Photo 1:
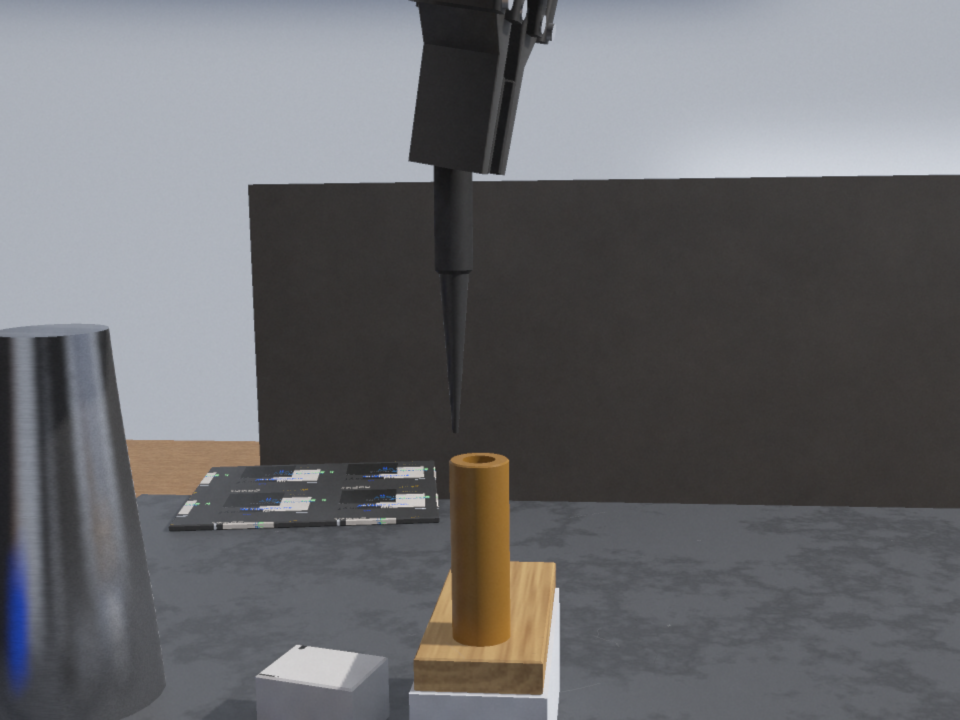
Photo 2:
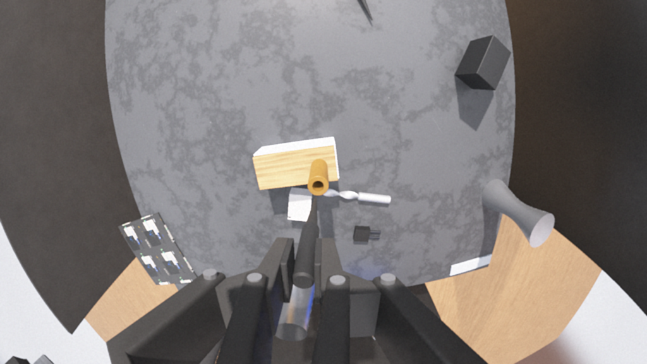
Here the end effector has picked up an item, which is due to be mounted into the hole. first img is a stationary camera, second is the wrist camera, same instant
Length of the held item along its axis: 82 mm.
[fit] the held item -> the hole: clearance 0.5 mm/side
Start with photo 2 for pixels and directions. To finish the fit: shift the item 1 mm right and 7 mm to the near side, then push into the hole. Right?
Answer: Not yet. Swing the item's back end 2° right, pivoting on its leading end. Then make that move, and guide it straight in.
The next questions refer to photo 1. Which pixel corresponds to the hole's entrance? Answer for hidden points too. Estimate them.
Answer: [479, 459]
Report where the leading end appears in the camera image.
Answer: [455, 432]
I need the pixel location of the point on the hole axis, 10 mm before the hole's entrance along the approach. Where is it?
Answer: [478, 420]
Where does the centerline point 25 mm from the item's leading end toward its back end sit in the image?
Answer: [454, 335]
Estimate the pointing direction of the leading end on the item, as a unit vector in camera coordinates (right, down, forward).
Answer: [0.01, 0.99, 0.11]
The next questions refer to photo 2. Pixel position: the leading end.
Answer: [315, 198]
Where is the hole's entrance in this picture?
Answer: [318, 186]
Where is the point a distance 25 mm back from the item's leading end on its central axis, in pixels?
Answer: [313, 215]
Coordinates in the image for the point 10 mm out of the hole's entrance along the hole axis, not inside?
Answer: [317, 191]
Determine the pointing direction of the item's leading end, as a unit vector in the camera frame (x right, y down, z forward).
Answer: [0.04, -0.36, 0.93]
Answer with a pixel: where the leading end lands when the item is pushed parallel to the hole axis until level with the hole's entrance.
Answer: [316, 194]
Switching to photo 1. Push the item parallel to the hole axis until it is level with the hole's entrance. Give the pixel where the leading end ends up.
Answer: [455, 456]
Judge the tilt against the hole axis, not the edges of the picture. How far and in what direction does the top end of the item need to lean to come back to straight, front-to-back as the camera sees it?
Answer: 2° toward the camera
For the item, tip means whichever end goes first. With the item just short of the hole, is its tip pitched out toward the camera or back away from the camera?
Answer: Out toward the camera
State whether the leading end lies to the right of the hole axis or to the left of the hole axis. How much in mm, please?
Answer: 6 mm left
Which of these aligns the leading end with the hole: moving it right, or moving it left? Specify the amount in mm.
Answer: 6 mm right
